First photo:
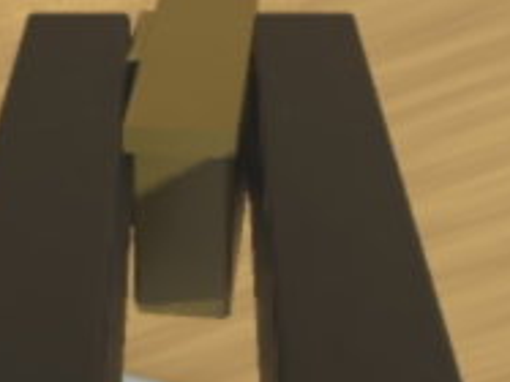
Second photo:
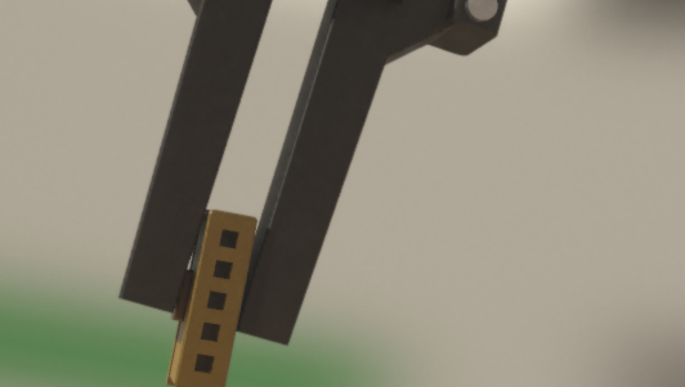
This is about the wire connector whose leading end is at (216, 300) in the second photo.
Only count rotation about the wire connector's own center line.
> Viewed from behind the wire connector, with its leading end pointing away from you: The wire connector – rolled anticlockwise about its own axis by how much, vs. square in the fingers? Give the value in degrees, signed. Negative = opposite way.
-6
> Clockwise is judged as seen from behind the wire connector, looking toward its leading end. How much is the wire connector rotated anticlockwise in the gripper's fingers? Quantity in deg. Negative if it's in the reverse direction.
-6
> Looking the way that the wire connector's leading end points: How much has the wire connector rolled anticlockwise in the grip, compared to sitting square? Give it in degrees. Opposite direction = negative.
-6
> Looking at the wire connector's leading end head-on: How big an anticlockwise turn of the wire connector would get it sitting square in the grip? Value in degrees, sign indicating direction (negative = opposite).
-6
